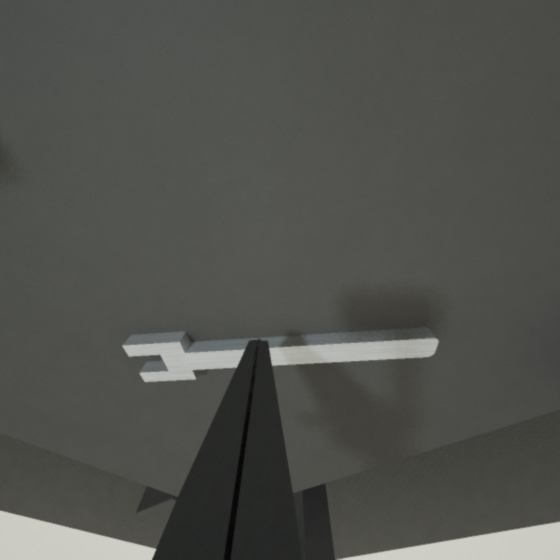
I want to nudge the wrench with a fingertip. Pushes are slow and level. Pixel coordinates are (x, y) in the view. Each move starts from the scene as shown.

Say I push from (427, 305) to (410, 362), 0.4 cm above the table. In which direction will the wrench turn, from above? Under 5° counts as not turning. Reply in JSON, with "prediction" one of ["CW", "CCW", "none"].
{"prediction": "CW"}

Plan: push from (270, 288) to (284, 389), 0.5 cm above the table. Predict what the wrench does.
It slides, and turns clockwise by about 30° (seen from above).

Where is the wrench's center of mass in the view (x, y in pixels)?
(265, 351)

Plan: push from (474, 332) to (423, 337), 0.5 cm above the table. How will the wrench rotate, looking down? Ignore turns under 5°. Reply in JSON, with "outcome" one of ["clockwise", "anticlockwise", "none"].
{"outcome": "none"}

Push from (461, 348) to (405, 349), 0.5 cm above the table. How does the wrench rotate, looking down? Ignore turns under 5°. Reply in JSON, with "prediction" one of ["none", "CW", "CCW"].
{"prediction": "none"}

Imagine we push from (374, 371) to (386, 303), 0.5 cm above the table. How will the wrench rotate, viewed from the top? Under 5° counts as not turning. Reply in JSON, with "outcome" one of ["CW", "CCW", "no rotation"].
{"outcome": "CCW"}

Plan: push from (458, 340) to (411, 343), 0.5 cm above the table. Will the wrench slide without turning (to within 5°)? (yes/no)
yes

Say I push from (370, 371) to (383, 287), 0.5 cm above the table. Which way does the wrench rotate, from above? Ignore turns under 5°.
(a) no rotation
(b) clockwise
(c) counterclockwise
c

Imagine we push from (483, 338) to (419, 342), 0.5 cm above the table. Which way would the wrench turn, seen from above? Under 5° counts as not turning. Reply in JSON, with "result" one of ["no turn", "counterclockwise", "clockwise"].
{"result": "no turn"}

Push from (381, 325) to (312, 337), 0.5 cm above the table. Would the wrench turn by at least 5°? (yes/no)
no
